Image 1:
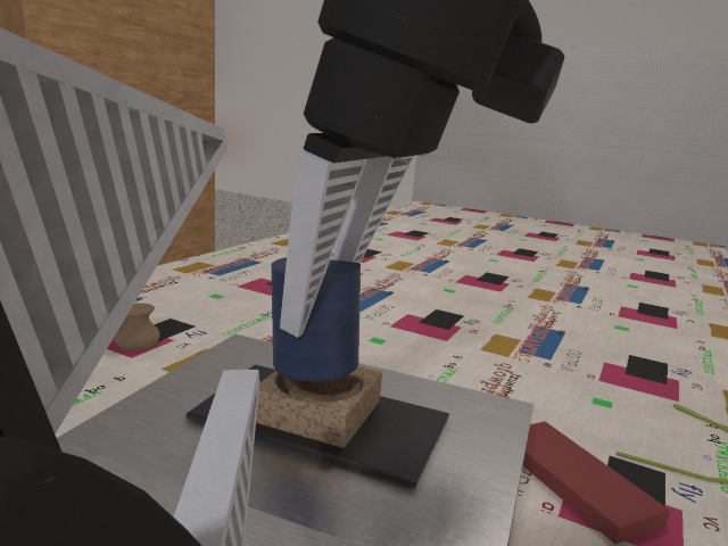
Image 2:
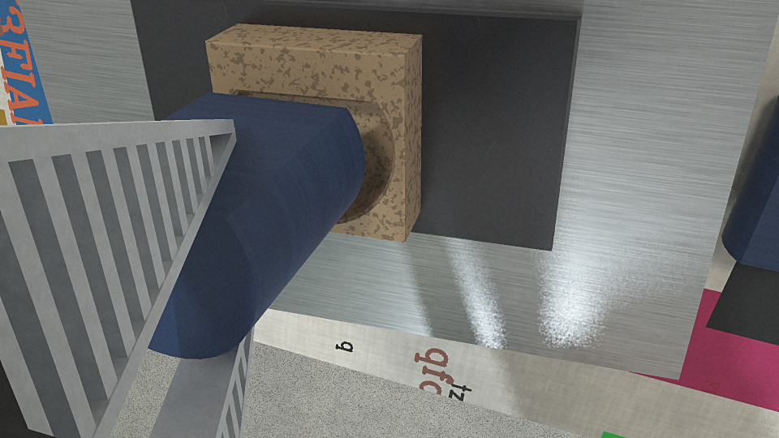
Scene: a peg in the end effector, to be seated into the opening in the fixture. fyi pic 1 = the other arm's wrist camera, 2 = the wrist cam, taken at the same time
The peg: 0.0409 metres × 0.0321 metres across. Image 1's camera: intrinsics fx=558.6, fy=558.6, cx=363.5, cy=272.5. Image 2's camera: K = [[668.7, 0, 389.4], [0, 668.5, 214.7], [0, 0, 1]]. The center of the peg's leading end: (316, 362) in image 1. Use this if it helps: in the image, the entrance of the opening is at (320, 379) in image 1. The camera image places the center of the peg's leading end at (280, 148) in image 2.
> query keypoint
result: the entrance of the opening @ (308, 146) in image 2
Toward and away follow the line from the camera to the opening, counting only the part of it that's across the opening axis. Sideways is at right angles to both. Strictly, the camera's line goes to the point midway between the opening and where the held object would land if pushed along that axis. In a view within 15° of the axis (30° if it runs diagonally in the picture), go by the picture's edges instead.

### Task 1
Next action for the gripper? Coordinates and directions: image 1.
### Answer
Tilt the peg's rear end 3° right, pivoting on its leading end. Shift the peg 0.24 cm right and 0.36 cm towards the camera. Then slide it straight in.

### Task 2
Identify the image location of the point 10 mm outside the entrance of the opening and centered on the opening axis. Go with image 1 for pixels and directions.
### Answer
(321, 360)

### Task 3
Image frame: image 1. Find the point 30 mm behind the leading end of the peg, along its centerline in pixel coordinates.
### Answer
(316, 303)

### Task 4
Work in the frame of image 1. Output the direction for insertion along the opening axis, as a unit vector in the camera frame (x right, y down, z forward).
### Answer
[-0.07, 0.96, 0.27]

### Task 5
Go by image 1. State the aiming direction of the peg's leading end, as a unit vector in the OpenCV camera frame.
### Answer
[-0.02, 0.97, 0.26]

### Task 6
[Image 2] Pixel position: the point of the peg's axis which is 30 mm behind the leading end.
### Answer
(208, 211)

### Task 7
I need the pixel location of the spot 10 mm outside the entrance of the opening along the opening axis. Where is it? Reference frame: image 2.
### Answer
(291, 164)

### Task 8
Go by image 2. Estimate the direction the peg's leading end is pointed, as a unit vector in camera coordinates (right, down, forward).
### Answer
[0.33, -0.48, 0.81]

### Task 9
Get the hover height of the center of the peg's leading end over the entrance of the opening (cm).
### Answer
0.72 cm

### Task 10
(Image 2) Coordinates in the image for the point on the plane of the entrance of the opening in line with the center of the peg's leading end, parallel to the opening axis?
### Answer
(293, 136)

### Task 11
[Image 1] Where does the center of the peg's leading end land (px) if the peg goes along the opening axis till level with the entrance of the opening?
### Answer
(315, 376)

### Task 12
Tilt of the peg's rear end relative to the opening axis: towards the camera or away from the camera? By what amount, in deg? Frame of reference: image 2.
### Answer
away, 2°

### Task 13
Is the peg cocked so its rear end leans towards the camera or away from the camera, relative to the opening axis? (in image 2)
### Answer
away
